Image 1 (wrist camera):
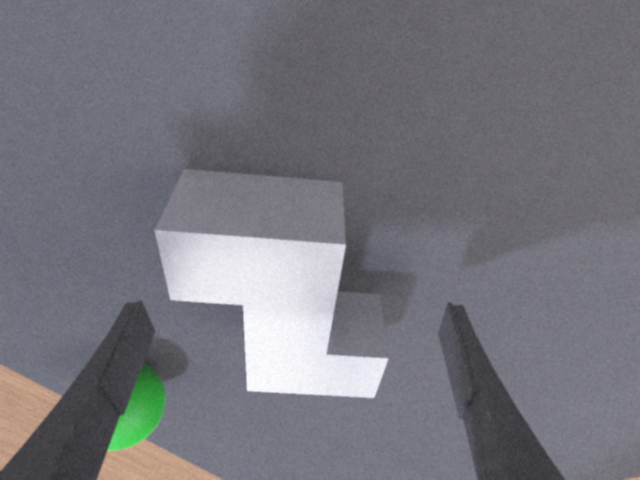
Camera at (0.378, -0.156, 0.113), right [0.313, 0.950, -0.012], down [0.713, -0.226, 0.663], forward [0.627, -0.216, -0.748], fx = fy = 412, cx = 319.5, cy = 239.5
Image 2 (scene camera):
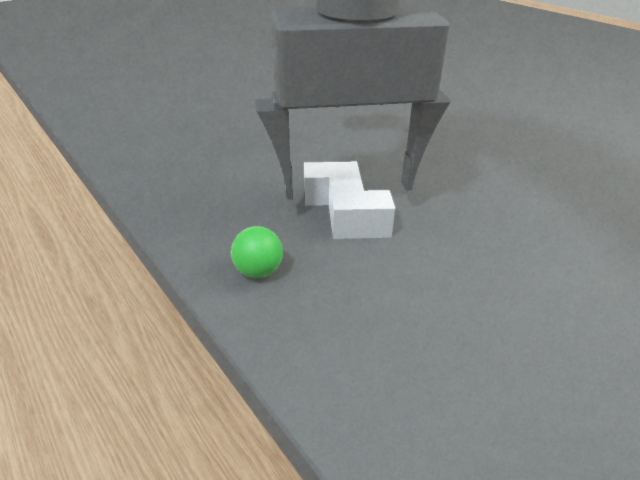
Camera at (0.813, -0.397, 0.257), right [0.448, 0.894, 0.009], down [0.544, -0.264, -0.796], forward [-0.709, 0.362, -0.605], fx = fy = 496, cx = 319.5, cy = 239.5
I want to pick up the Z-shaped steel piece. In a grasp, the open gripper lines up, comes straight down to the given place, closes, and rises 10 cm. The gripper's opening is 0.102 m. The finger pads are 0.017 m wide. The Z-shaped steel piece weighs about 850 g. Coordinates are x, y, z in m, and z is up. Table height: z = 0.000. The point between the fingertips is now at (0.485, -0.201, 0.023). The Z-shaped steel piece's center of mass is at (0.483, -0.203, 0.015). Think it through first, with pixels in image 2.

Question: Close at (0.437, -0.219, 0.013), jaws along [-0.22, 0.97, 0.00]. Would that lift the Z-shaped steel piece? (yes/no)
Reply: Open fingertips: (263, 198) and (346, 165)
Their height above the table: 0.013 m
Way in: clear.
The fingers overlap it by 0.017 m from their tips.
They meet a corner or a slope.
That's too steep for friction to hold.
Answer: no
